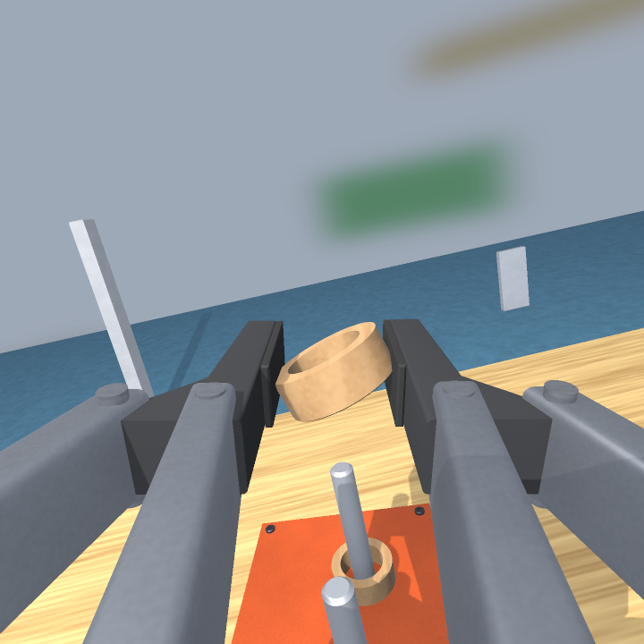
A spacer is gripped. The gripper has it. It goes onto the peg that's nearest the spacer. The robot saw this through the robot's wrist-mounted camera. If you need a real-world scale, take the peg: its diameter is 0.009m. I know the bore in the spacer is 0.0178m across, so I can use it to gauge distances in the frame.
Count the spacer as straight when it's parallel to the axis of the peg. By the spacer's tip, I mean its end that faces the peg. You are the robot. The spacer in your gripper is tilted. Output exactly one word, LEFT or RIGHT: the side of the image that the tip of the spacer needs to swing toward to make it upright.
LEFT

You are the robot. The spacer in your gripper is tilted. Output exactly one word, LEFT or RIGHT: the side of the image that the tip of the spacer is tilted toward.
RIGHT

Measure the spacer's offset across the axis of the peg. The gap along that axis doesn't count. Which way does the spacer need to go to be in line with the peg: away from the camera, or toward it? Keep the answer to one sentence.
It needs to go away from the camera.

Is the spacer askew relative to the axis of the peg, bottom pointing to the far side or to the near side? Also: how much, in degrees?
near side, 7.9°

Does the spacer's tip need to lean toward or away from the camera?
It needs to lean away from the camera.
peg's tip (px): [337, 587]
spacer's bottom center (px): [343, 387]
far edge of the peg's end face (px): [335, 577]
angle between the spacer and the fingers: 98.1°
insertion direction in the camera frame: [0.20, 0.94, 0.28]
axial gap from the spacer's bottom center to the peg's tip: 58.9 mm
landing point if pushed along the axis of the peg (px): [385, 592]
